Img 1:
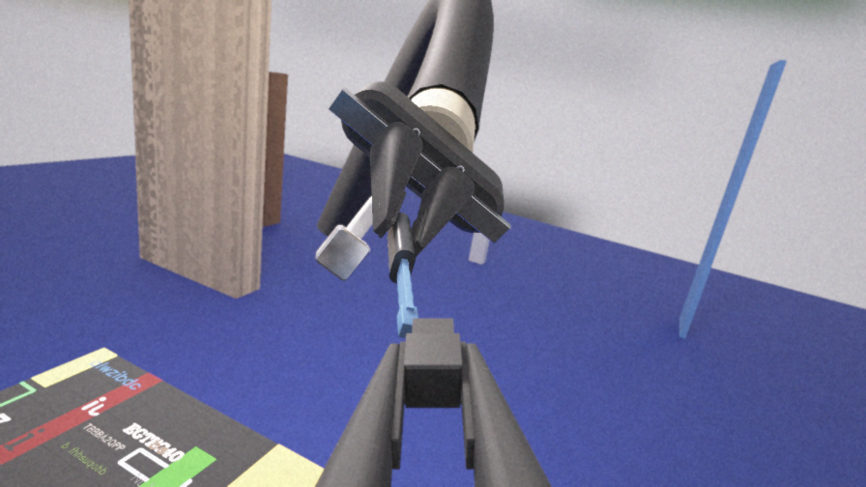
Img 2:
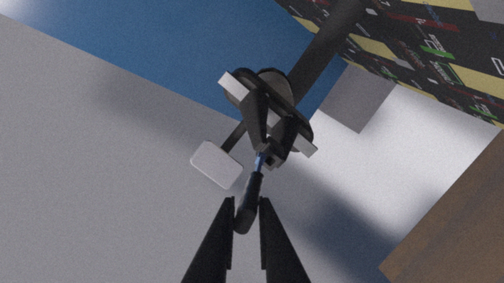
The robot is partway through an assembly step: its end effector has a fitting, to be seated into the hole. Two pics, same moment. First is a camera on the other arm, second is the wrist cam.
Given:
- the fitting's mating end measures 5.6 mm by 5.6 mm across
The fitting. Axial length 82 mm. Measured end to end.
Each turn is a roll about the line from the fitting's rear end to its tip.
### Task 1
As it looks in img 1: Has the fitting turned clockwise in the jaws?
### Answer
no
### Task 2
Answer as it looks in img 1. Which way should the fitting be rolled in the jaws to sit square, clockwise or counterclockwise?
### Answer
clockwise
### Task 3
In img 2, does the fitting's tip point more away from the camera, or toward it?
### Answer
away
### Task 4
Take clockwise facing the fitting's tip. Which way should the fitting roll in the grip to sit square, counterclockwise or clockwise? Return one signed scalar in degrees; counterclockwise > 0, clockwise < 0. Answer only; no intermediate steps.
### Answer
-23
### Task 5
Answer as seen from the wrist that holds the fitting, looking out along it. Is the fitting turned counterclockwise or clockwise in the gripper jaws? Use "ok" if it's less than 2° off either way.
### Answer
clockwise
